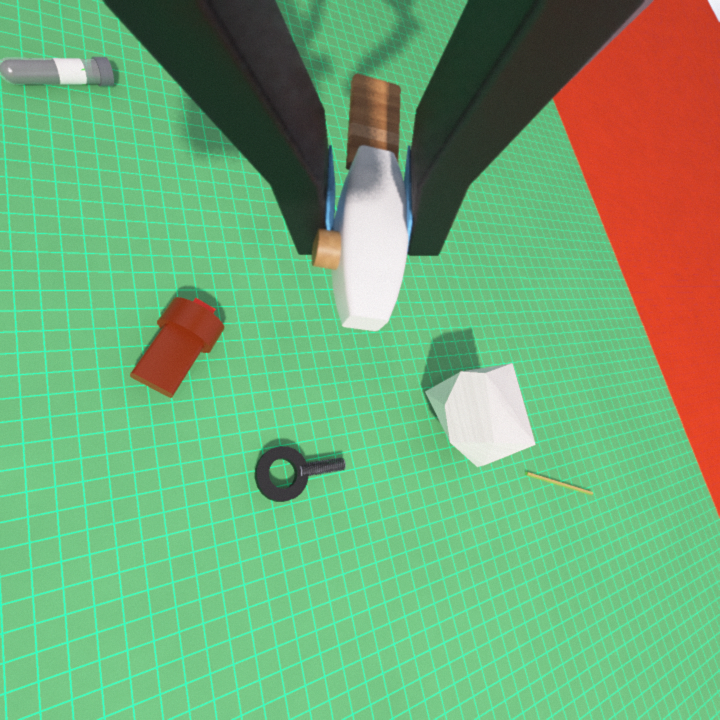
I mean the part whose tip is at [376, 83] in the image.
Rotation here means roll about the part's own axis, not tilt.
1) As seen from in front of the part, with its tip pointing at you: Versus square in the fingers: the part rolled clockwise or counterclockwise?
counterclockwise
